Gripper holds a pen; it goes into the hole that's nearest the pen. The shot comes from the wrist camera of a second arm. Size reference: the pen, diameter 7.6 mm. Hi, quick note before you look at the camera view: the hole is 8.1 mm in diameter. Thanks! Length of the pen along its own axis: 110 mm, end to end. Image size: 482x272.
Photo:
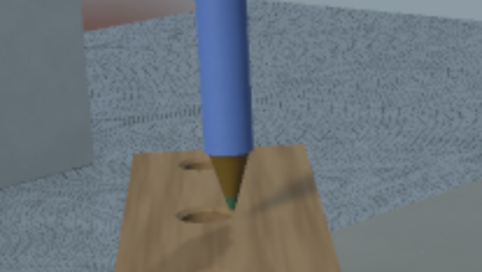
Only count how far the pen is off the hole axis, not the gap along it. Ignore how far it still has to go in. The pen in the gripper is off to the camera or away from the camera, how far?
To the camera, 4.9 mm.
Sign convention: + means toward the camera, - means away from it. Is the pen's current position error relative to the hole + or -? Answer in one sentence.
The error is +.
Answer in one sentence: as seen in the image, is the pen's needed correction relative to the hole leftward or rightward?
Its needed correction is leftward.
